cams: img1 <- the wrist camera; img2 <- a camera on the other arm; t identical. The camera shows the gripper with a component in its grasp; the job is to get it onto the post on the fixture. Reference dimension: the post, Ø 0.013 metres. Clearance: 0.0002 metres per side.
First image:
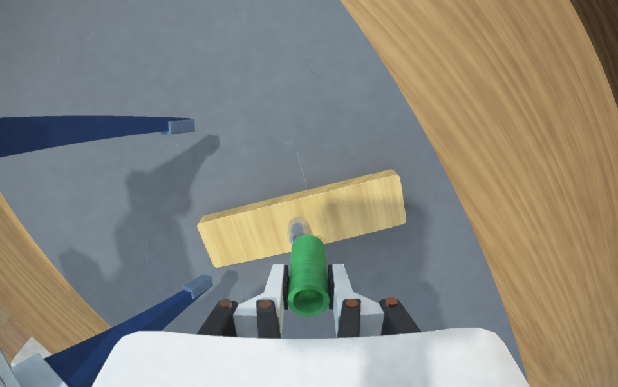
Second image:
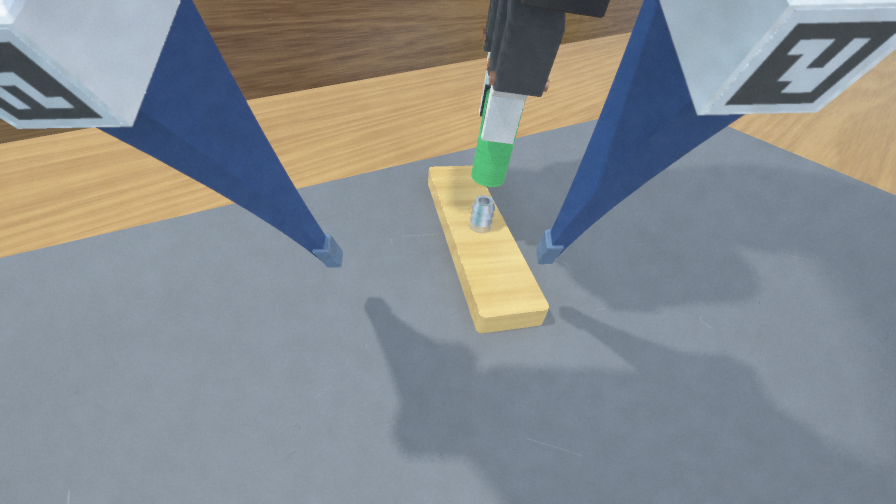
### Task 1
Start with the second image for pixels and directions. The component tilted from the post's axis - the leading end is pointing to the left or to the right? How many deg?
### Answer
2 degrees left
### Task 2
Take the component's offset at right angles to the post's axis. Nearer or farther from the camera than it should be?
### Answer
farther
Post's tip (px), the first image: (298, 239)
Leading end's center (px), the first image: (307, 249)
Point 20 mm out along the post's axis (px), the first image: (298, 257)
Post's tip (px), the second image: (484, 200)
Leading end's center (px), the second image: (487, 177)
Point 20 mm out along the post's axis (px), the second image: (490, 167)
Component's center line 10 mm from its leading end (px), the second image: (491, 161)
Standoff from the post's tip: 11 mm
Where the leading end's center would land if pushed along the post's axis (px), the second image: (484, 195)
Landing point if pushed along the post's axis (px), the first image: (307, 239)
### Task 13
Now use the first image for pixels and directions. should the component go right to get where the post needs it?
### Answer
no
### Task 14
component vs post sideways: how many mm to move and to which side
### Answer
5 mm, left
